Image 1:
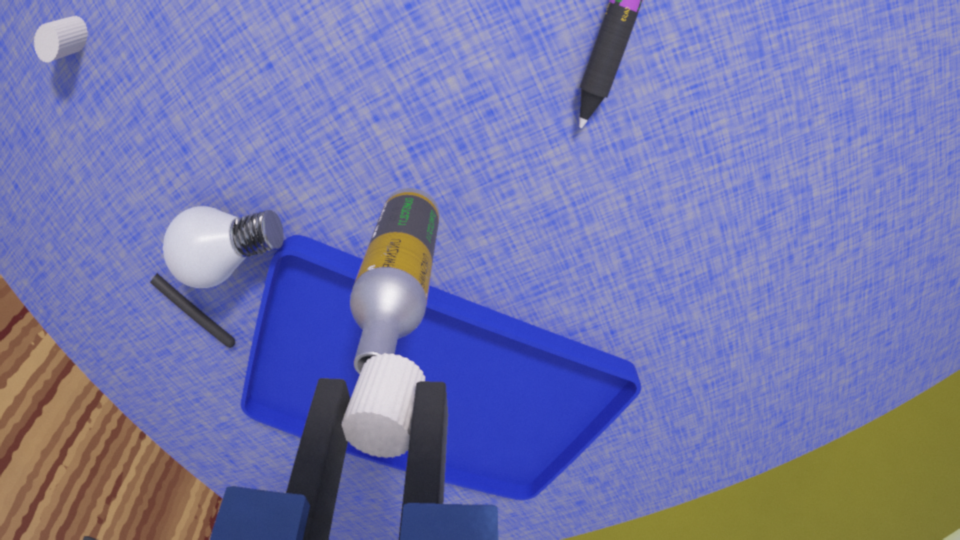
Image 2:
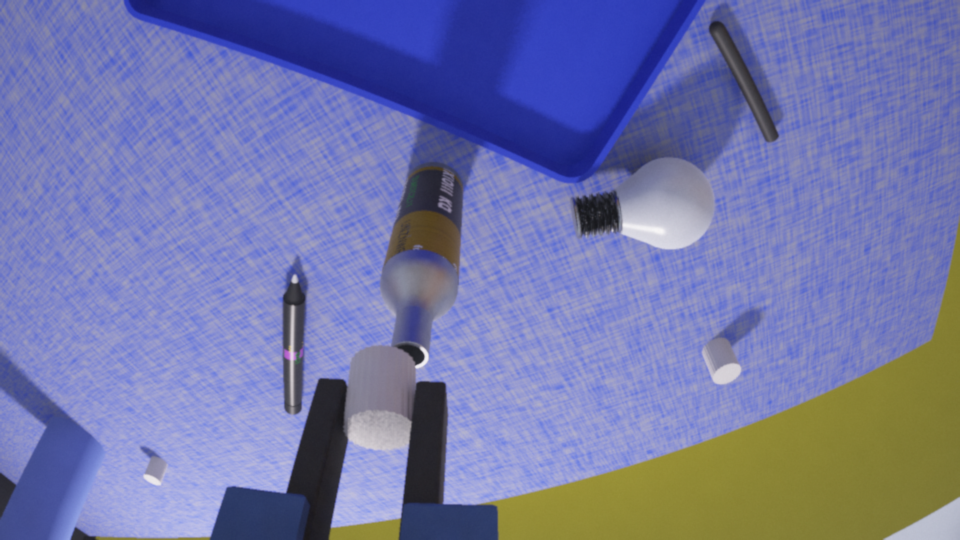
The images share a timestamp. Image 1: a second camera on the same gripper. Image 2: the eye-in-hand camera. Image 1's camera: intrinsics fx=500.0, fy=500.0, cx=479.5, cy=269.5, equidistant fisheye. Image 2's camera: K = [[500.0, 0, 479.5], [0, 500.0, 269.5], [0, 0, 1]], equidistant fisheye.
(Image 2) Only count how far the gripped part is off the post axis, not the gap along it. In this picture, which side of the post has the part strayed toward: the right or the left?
It has strayed toward the left.
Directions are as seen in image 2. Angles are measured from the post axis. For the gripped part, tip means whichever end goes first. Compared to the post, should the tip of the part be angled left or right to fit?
Right.
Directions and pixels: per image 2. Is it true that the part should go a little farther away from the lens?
No
